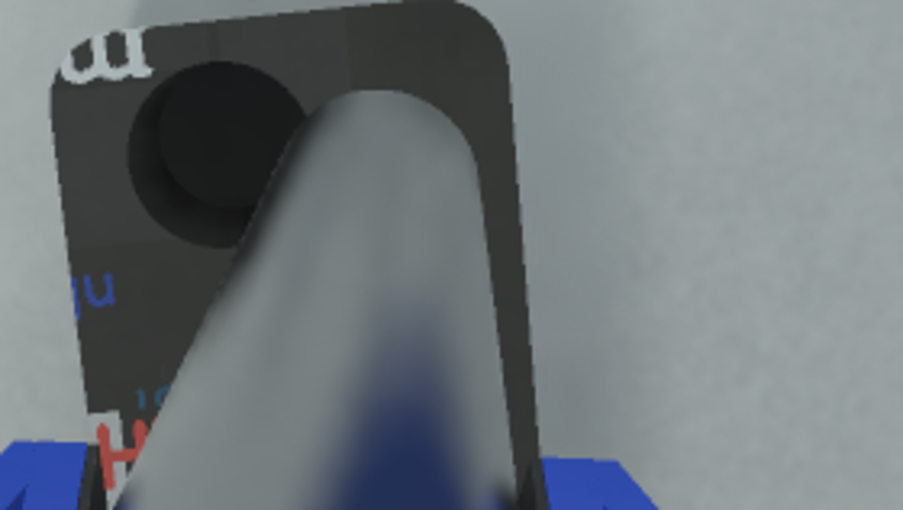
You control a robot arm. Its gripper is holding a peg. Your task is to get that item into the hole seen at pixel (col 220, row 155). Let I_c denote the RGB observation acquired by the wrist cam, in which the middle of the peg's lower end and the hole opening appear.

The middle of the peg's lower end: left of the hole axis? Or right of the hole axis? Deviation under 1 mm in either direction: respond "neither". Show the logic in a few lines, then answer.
Tip at (376, 188), hole at (220, 155)
Gap along the axis ≈ 33.9 mm
Pushed straight in, it lands at (361, 161)
Its miss has a component of 140.6 px right
Scale that way ≈ 6.55 px/mm
Offset = 140.6 / 6.55 = 21.5 mm
Final answer: right

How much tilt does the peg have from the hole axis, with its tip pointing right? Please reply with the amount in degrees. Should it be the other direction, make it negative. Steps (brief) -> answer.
Tip at (376, 188)
50 mm back along its center line: (350, 348)
If it were straight, that would be at (417, 259)
The difference has a component of 65.1 px left
At about 11.66 px/mm, that's 65.1 / 11.66 = 5.6 mm
Its back end leans asin(5.6 / 50) = 6° that way, so its tip points right
Final answer: 6

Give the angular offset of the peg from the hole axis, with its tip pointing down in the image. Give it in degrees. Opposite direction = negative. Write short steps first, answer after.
Tip at (376, 188)
50 mm back along its center line: (350, 348)
If it were straight, that would be at (417, 259)
The difference has a component of 91.6 px down in the image
At about 11.44 px/mm, that's 91.6 / 11.44 = 8.0 mm
Its back end leans asin(8.0 / 50) = 9° that way, so its tip points up in the image
Final answer: -9

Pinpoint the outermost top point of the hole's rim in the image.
(220, 61)

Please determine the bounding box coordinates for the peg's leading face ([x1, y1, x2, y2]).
[277, 89, 478, 282]

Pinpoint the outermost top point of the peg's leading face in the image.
(377, 89)

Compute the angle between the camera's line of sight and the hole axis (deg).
6°

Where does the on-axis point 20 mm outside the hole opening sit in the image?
(212, 169)

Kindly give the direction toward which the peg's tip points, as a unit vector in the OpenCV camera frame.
[0.12, -0.28, 0.95]
